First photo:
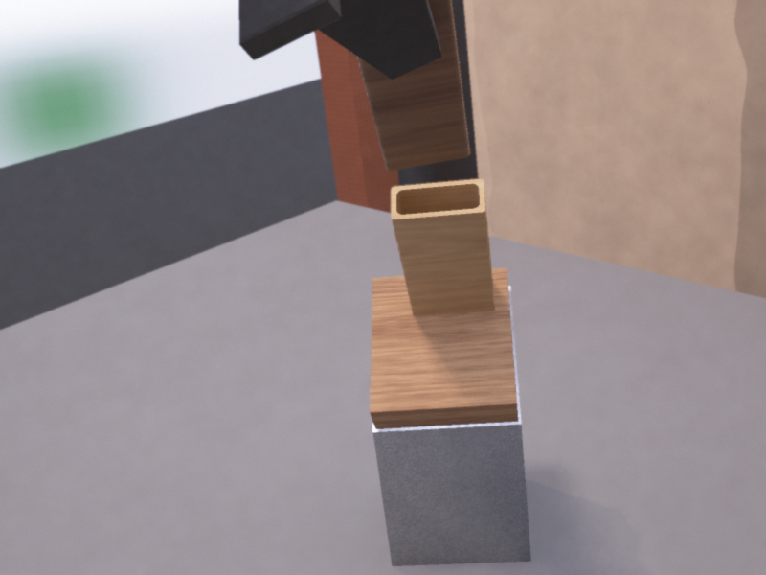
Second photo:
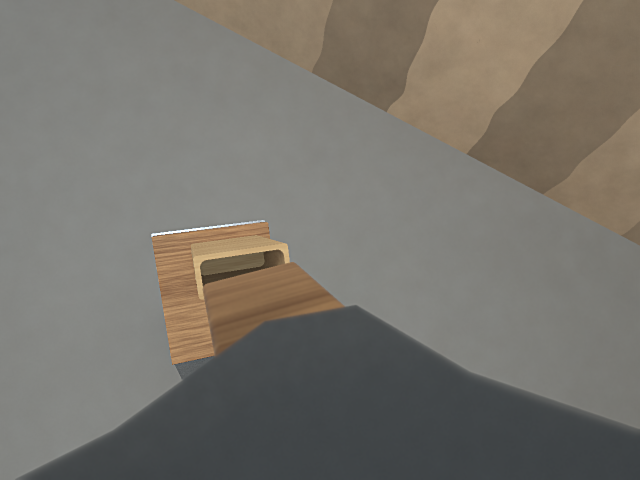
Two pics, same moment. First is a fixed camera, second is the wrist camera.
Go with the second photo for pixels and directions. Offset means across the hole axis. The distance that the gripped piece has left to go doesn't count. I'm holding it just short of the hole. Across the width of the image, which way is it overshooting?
To the left.
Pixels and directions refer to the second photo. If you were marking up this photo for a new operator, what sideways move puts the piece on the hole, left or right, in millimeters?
Right, 0.9 mm
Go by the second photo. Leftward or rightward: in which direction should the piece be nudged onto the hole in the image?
Rightward
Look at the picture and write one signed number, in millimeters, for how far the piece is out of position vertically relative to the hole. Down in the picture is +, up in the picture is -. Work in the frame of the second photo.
+1.8 mm
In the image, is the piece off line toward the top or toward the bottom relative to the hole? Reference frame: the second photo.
Toward the bottom
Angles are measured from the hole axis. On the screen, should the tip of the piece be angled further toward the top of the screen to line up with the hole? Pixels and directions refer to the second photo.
No
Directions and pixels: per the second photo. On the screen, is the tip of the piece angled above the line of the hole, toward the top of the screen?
Yes
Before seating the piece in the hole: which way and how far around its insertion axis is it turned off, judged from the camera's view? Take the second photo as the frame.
counterclockwise 5.5°
